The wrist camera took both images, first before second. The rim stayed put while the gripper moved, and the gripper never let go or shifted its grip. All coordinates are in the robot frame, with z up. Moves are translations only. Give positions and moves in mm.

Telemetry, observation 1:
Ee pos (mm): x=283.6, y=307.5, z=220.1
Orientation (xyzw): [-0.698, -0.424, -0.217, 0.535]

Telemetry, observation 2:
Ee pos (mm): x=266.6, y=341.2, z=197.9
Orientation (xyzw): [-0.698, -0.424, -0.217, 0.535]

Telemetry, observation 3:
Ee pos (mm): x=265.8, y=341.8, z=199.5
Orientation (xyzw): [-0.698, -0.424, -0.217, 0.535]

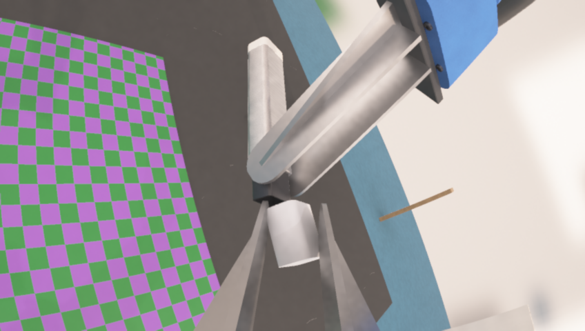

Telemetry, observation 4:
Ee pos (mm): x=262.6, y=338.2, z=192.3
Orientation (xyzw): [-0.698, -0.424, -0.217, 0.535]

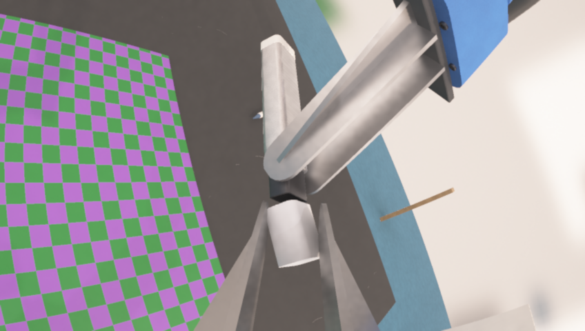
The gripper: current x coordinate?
262.6
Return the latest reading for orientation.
[-0.698, -0.424, -0.217, 0.535]
